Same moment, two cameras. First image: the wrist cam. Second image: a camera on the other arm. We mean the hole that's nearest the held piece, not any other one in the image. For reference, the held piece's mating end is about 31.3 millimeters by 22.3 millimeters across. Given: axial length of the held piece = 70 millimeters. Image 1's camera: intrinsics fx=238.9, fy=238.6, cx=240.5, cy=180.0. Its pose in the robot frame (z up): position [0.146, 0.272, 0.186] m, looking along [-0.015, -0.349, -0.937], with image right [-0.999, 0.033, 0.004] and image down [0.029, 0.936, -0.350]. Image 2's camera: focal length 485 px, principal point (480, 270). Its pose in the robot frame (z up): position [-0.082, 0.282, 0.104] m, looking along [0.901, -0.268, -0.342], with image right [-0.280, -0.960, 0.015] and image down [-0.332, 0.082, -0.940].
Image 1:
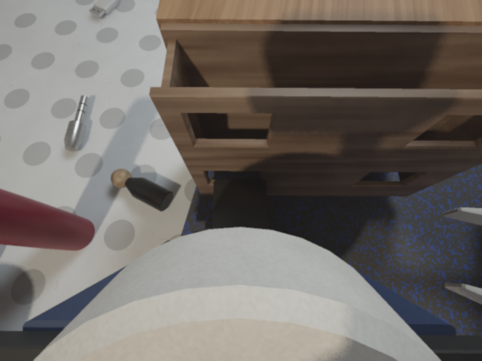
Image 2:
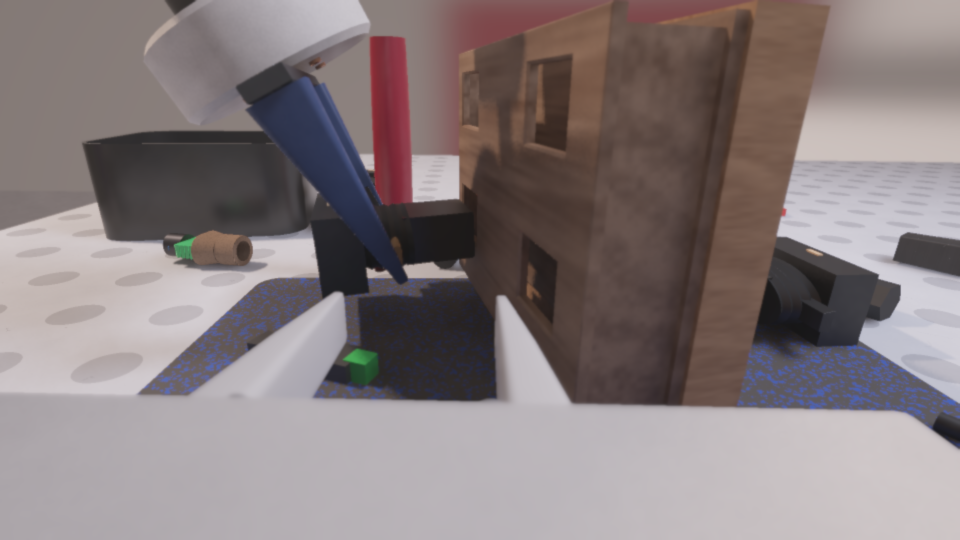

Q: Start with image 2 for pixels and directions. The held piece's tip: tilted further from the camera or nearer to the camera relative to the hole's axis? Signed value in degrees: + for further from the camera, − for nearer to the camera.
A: 0
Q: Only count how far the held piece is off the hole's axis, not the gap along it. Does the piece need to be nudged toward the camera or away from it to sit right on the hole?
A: Away from it
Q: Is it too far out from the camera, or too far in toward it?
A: Too far in toward the camera, 3 mm.
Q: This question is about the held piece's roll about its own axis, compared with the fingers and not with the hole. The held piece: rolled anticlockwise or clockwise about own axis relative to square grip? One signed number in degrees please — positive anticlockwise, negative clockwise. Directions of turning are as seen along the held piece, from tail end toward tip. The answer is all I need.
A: 0
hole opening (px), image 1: (233, 178)
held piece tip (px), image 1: (240, 184)
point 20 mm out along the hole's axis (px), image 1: (232, 210)
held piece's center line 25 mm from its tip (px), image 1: (240, 224)
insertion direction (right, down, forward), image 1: [0.01, -0.94, 0.35]
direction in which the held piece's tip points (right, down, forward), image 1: [-0.01, -0.95, 0.30]
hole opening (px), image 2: (468, 213)
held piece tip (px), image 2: (467, 226)
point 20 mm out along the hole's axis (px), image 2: (429, 215)
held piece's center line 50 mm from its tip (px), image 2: (364, 236)
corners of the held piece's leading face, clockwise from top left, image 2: (459, 199), (473, 212), (475, 255), (461, 238)
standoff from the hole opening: 2 mm
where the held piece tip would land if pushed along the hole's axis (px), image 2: (470, 226)
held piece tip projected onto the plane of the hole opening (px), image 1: (240, 182)
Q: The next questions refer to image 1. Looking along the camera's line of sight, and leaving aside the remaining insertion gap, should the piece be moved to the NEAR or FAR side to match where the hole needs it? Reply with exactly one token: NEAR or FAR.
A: NEAR
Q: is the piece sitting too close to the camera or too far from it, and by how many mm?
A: too far from the camera, 5 mm
